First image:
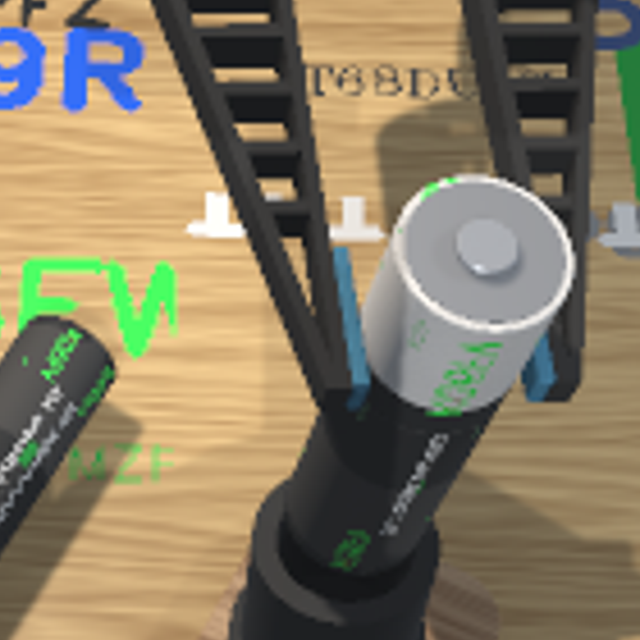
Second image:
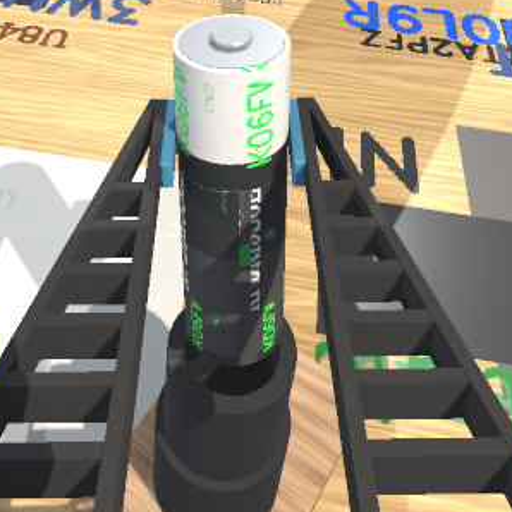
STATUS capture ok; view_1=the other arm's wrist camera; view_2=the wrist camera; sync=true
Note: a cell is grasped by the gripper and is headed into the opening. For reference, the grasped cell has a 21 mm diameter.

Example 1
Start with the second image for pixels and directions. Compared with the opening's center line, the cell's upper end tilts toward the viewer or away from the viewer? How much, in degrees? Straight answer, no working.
Away, 8°

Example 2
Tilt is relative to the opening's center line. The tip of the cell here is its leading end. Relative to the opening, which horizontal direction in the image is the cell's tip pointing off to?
Right

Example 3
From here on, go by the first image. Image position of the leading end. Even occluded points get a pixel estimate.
(353, 511)

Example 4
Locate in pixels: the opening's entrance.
(346, 542)

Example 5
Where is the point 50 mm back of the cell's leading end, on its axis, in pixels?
(440, 340)

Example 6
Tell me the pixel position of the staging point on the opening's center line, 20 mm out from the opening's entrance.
(360, 468)

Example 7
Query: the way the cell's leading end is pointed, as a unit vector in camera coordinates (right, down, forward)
[-0.11, 0.38, 0.92]

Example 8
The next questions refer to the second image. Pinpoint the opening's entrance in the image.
(232, 347)

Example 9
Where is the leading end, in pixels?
(234, 324)

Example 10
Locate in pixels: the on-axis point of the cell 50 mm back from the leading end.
(232, 133)

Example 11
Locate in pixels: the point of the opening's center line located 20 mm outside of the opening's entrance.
(239, 292)

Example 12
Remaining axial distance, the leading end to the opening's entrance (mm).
8.6 mm

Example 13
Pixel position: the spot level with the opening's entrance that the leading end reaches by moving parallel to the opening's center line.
(231, 347)

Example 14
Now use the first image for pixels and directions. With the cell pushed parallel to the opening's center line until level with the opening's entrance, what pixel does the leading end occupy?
(347, 542)

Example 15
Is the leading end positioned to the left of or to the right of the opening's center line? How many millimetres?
Right, 0.2 mm
